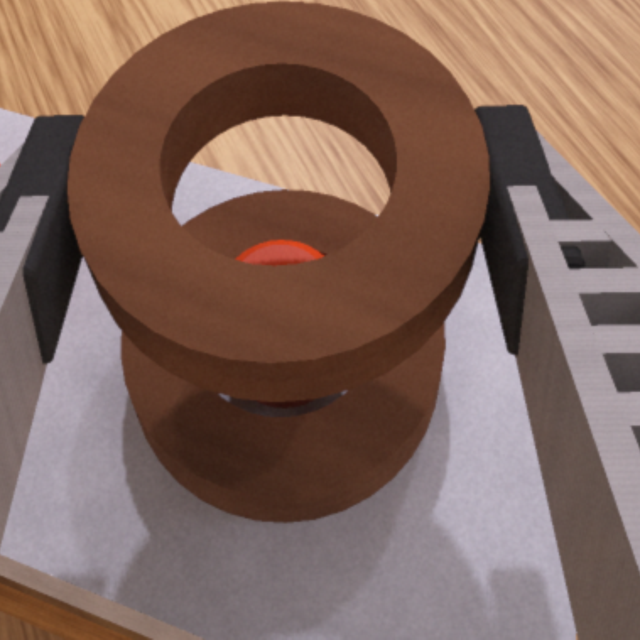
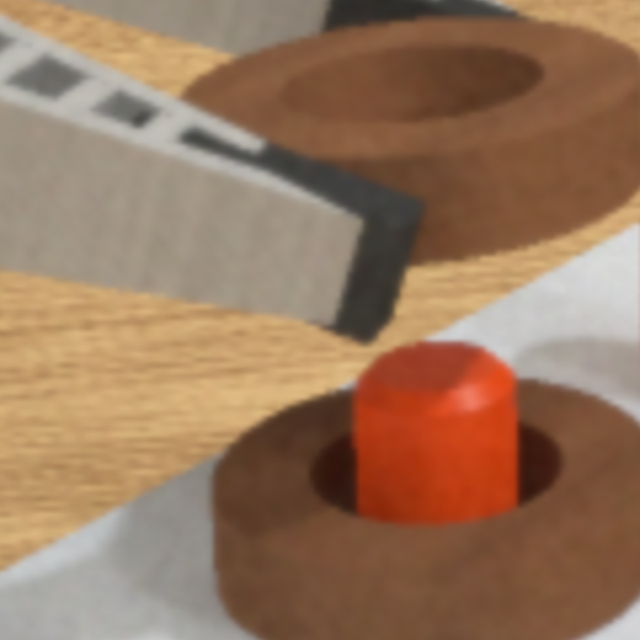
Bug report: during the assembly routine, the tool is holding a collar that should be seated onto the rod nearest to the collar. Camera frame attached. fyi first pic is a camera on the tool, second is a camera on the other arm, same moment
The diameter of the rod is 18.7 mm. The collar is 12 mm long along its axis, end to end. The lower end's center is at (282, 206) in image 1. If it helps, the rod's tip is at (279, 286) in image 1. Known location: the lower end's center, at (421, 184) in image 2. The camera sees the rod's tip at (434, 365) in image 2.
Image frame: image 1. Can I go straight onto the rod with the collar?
No. Tilt the collar's rear end 2.9 degrees further from the camera, pivoting on its lower end. Then slide it straight on.
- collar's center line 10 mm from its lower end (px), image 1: (278, 165)
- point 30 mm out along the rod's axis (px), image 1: (269, 172)
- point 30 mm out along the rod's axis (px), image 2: (426, 120)
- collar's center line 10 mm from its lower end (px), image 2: (414, 100)
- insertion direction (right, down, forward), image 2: [0.00, 0.97, 0.24]
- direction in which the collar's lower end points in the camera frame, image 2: [0.05, 0.97, 0.23]
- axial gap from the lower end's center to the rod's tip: 23 mm
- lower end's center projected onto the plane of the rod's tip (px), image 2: (427, 370)
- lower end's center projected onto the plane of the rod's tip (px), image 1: (288, 288)
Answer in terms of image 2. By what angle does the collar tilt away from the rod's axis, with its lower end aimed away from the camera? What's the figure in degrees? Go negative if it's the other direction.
-0.9
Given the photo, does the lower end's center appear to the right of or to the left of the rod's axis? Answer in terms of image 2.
left
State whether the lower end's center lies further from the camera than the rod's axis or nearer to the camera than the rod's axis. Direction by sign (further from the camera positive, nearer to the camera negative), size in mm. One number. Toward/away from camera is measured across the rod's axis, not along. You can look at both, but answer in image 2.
-1
